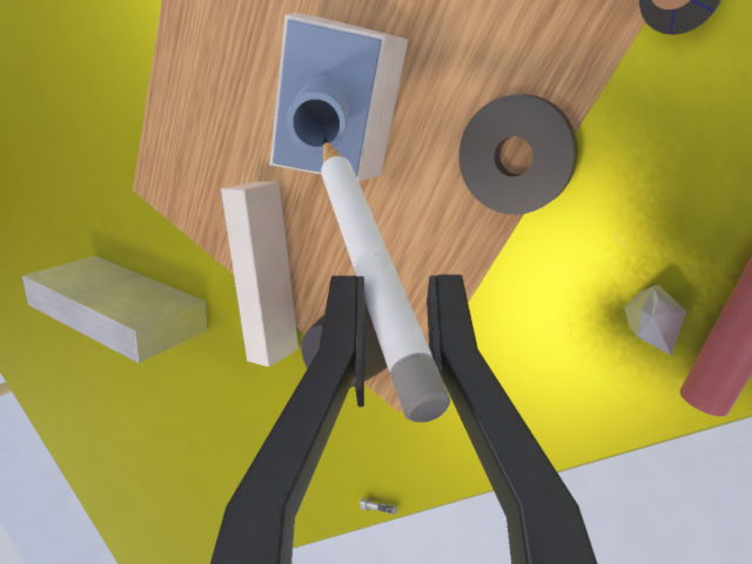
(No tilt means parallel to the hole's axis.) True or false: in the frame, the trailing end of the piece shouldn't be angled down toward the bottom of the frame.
True
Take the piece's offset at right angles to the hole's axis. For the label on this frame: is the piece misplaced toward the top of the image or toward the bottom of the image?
Bottom
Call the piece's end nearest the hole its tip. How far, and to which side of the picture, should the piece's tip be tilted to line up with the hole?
14° to the right
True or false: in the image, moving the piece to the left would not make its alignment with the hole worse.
True
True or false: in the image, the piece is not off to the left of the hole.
True
